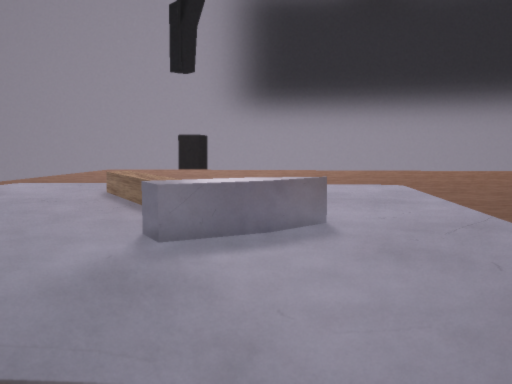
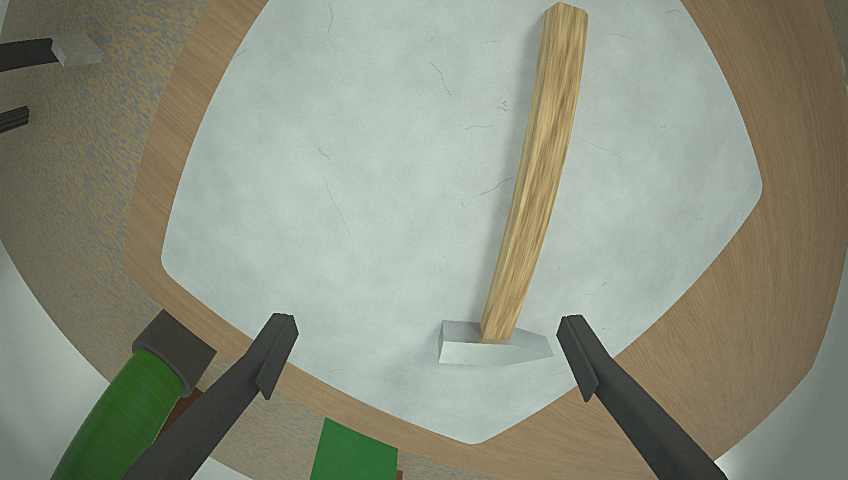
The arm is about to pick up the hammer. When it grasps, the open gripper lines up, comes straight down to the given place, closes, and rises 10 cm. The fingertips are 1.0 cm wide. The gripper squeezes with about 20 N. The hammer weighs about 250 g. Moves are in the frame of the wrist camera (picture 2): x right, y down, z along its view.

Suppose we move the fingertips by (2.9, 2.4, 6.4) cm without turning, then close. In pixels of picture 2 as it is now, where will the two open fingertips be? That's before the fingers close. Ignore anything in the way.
(386, 337) and (556, 333)

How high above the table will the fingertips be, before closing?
2.7 cm

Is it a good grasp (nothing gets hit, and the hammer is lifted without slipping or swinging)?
No.

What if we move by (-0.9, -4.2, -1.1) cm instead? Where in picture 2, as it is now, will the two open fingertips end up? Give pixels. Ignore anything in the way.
(260, 218) and (551, 218)

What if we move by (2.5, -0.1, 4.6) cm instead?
(374, 302) and (565, 299)
